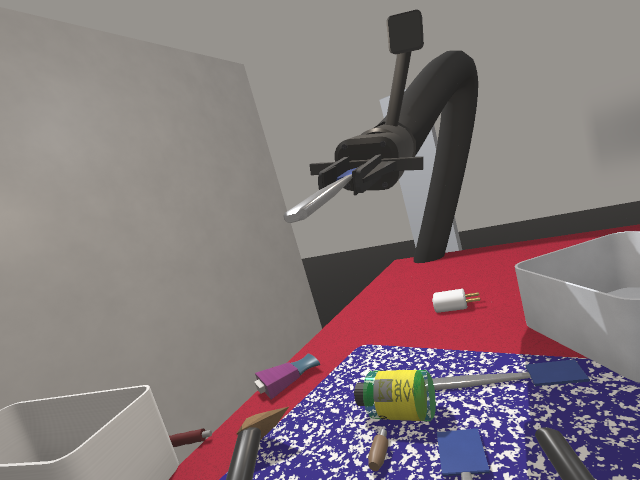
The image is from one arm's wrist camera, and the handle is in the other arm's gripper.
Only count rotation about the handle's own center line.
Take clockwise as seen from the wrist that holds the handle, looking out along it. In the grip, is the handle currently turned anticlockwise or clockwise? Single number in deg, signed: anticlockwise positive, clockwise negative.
-13.0
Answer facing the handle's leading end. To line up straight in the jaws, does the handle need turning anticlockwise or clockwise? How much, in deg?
Clockwise, 13.0°
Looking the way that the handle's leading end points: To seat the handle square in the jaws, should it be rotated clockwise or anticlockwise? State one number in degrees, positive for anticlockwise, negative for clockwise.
13.0
